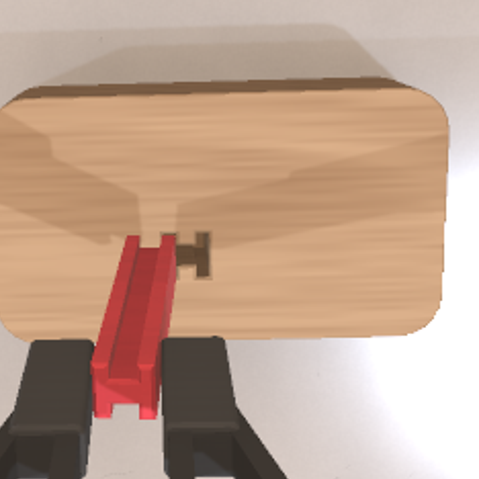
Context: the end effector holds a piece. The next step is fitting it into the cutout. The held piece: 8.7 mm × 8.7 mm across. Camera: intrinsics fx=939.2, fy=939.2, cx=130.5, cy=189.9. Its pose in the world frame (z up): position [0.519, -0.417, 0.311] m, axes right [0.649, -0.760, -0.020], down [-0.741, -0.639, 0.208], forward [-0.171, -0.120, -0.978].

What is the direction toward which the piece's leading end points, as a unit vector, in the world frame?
[0.16, 0.03, -0.99]
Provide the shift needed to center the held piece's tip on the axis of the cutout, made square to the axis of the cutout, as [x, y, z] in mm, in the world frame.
[2.4, -6.7, 0.0]
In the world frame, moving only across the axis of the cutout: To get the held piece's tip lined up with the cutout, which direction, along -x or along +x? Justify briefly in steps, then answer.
Move right ≈ 6.4 mm, along [0.71, -0.71, 0.00]
Move to the far side ≈ 3.1 mm, along [-0.71, -0.71, 0.00]
x: 6.4 × 0.71 + 3.1 × -0.71 = 2.3 mm
So: +x
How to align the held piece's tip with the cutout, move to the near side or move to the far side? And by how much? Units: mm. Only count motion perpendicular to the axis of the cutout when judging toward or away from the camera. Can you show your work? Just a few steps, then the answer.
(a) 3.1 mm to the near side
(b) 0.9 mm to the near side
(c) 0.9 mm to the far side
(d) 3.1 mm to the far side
Leading end at x=151, y=256, cutout at x=186, y=255
Gap along the axis ≈ 9.7 mm
Pushed straight in, it lands at x=151, y=242
Its miss has a component of 15.6 px to the near side
Scale that way ≈ 5.03 px/mm
Offset = 15.6 / 5.03 = 3.1 mm
So: d
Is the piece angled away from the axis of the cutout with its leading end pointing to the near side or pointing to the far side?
near side
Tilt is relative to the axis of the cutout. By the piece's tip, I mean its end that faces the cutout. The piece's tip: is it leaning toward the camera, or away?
toward
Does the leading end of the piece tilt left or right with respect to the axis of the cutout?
right
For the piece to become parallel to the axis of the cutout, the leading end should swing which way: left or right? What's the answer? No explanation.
left
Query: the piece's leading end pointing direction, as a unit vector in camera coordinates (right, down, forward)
[0.11, -0.34, 0.93]
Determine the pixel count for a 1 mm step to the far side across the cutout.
5.0
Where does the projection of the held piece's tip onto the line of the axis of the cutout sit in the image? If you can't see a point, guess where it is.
x=188, y=270
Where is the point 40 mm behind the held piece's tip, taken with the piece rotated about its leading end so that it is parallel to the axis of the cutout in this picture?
x=152, y=335
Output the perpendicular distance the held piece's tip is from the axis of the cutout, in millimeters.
7.2 mm
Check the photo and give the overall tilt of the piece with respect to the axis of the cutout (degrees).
9°
